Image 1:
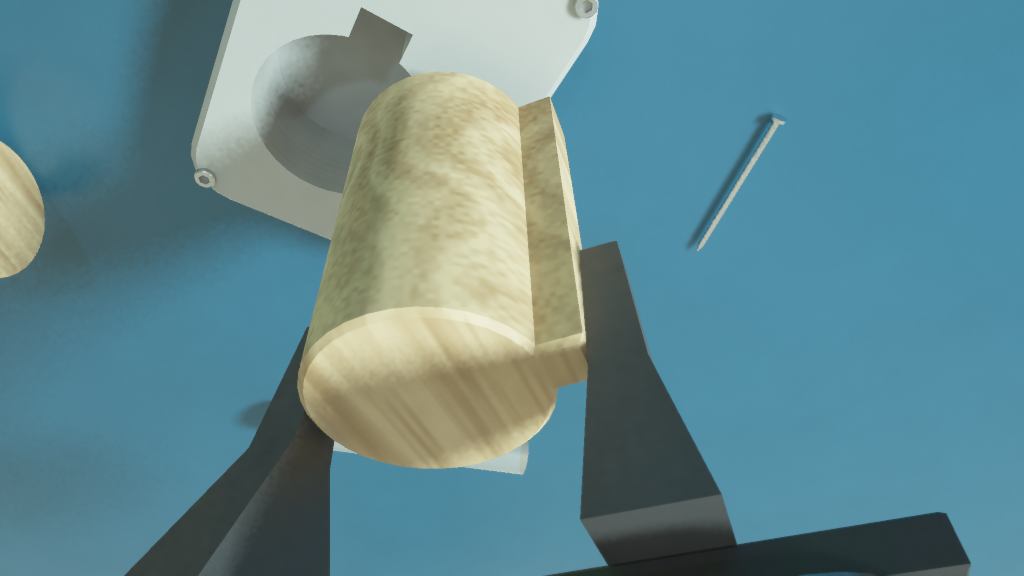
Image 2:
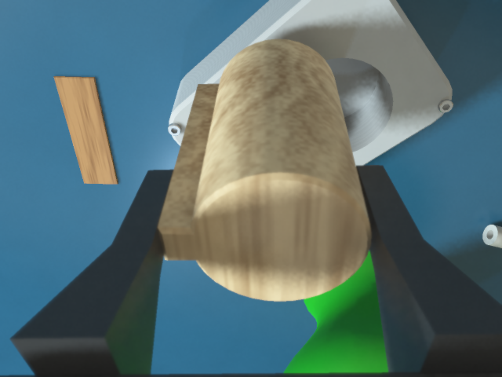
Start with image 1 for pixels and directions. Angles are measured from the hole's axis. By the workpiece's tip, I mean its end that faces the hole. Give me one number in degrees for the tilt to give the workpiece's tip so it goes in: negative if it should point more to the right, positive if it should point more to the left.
-2°
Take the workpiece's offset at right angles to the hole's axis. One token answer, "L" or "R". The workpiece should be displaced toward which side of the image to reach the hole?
L
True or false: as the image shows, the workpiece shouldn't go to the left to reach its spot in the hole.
False
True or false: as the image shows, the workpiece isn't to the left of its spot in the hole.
True
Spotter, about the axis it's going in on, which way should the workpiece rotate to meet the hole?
Counterclockwise
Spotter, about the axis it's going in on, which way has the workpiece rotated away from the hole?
Clockwise
